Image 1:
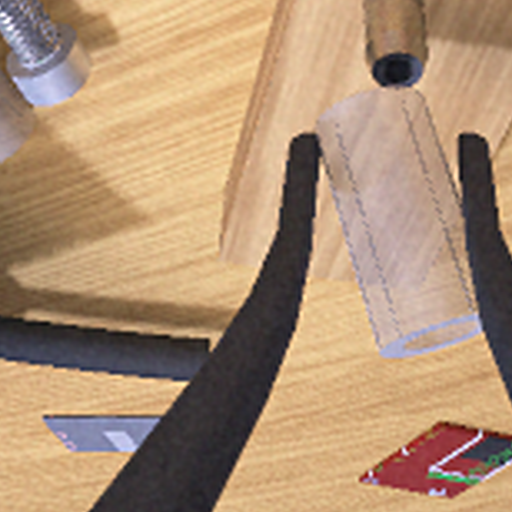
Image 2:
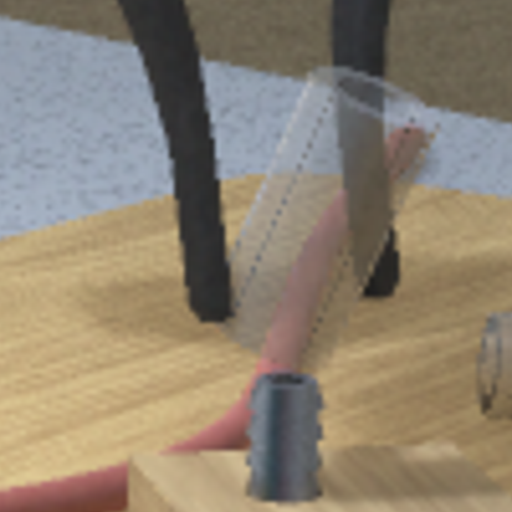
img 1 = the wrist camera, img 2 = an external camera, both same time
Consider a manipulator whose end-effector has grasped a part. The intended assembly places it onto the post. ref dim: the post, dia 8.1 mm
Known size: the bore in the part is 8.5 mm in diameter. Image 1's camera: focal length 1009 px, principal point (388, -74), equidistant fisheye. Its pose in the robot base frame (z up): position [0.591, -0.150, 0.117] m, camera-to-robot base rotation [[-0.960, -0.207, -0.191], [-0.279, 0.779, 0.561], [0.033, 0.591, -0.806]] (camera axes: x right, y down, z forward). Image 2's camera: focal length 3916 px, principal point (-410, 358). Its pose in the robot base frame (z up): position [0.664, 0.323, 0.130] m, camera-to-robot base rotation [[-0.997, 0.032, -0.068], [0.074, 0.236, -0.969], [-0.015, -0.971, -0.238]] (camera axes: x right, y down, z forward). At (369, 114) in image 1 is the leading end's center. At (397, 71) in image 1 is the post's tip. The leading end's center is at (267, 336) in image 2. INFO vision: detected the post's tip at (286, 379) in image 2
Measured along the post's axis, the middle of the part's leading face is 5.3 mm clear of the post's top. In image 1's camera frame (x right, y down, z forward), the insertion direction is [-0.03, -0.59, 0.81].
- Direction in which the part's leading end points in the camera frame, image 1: [-0.28, -0.77, 0.57]
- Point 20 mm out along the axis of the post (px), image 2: (291, 191)
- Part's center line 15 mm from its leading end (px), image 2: (324, 210)
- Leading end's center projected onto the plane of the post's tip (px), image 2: (265, 386)
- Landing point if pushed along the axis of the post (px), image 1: (368, 82)
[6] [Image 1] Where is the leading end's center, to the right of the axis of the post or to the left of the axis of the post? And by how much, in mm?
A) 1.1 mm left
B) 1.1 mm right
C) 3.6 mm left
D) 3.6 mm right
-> C
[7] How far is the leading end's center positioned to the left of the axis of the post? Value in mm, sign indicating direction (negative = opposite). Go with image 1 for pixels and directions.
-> 3.6
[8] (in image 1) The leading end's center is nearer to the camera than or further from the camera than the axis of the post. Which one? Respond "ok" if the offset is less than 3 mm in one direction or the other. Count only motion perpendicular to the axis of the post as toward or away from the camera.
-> ok
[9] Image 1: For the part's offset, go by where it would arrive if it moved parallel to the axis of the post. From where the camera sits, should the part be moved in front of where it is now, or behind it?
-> in front
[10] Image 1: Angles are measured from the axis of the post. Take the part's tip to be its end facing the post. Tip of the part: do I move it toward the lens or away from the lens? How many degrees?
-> Away from the lens, 17.7°
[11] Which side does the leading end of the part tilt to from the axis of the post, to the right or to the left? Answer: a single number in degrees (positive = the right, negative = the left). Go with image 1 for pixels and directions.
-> -14.2
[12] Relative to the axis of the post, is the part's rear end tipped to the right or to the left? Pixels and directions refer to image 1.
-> Right
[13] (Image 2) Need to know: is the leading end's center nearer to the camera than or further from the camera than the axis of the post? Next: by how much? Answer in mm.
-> 3.4 mm nearer
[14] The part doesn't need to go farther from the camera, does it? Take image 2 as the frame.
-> Yes, it does.
